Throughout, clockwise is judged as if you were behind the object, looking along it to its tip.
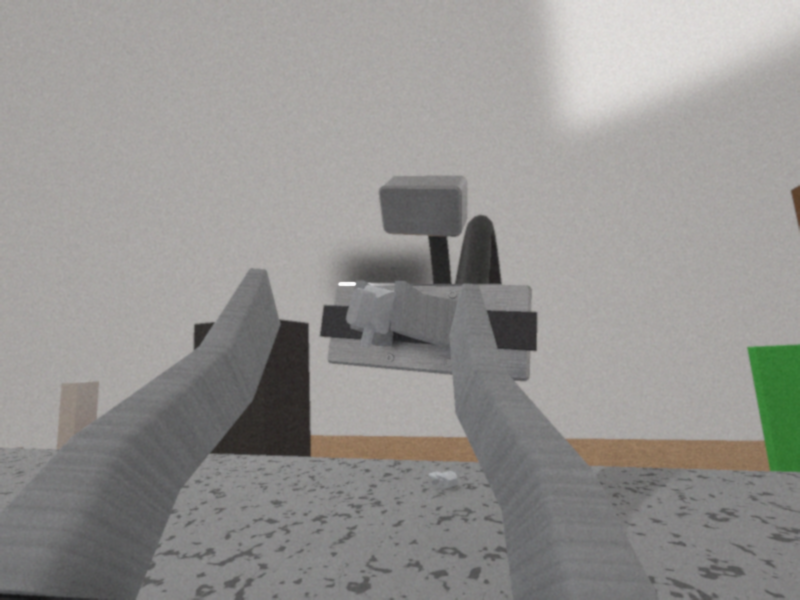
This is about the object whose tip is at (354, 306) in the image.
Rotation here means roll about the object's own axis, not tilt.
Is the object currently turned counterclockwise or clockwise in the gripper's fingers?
counterclockwise
